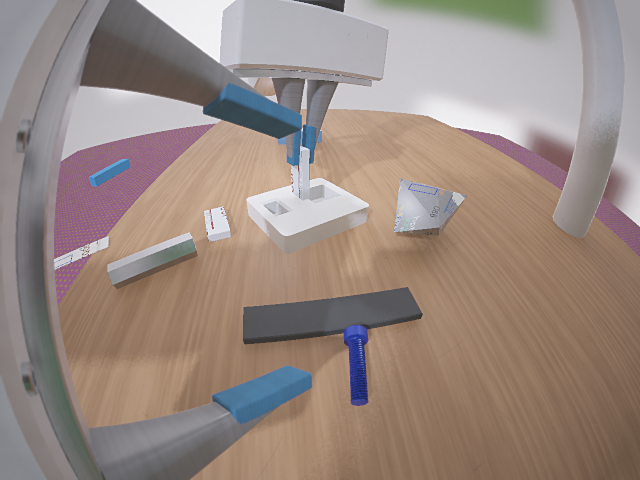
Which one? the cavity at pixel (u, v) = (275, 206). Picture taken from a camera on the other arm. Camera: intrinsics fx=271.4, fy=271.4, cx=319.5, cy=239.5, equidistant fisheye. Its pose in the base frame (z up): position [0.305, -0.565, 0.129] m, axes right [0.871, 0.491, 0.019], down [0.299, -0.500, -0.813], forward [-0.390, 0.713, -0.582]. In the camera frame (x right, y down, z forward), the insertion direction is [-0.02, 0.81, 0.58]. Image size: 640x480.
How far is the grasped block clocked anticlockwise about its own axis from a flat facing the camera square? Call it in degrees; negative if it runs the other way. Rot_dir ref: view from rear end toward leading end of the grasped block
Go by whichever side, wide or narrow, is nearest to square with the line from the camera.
30
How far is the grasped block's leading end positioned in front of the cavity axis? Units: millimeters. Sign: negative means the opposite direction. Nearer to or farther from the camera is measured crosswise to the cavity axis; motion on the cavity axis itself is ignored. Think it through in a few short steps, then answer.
Leading end at x=300, y=195, cavity at x=275, y=206
Gap along the axis ≈ 2.3 mm
Pushed straight in, it lands at x=300, y=198
Its miss has a component of 6.9 px away from the viewer
Scale that way ≈ 0.55 px/mm
Offset = 6.9 / 0.55 = 12.5 mm
=> -12.5
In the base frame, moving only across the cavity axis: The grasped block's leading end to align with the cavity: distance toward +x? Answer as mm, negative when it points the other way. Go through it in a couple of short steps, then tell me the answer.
Move to the right ≈ -21.3 mm, along [0.81, 0.59, 0.00]
Move away from the viewer ≈ -12.7 mm, along [-0.59, 0.81, 0.00]
x: -21.3 × 0.81 + -12.7 × -0.59 = -9.8 mm
=> -9.8
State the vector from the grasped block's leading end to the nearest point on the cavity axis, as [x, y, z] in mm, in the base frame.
[-9.6, -22.8, 0.0]
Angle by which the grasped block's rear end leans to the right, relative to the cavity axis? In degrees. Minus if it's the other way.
0
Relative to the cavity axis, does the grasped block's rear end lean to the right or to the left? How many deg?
0 degrees
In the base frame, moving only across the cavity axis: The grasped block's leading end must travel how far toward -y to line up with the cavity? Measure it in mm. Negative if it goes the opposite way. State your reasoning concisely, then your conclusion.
Move to the right ≈ -21.3 mm, along [0.81, 0.59, 0.00]
Move away from the viewer ≈ -12.7 mm, along [-0.59, 0.81, 0.00]
y: -21.3 × 0.59 + -12.7 × 0.81 = -22.9 mm
=> 22.9
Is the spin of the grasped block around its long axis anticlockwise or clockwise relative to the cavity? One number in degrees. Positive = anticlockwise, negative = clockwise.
-2
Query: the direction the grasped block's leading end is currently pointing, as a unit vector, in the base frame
[0.02, -0.01, -1.00]
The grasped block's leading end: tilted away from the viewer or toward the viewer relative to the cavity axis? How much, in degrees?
1 degree toward
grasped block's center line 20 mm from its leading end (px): x=300, y=174
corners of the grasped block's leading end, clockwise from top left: x=291, y=193, x=298, y=191, x=309, y=198, x=302, y=200
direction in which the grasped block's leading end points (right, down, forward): [-0.01, 0.82, 0.57]
